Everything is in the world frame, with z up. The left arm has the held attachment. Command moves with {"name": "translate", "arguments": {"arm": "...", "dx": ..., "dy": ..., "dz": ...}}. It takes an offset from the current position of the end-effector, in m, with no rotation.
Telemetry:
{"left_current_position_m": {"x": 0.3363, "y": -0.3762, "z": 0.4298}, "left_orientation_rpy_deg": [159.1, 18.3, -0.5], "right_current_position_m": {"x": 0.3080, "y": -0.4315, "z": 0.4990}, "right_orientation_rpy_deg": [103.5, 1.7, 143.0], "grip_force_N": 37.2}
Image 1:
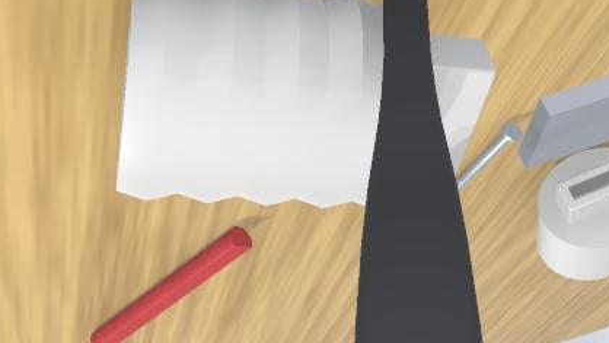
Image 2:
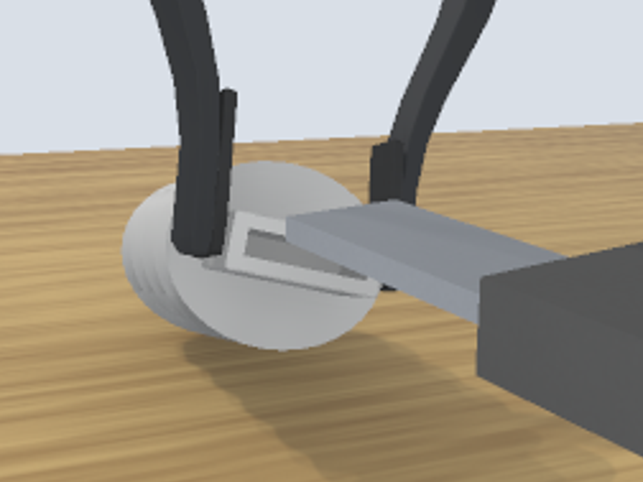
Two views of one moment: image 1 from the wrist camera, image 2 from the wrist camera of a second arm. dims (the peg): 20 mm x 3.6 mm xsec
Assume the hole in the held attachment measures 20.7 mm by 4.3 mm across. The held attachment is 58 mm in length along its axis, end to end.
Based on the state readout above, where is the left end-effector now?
{"x": 0.3363, "y": -0.3762, "z": 0.4298}

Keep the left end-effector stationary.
{"name": "translate", "arguments": {"arm": "left", "dx": 0.0000, "dy": 0.0000, "dz": 0.0000}}
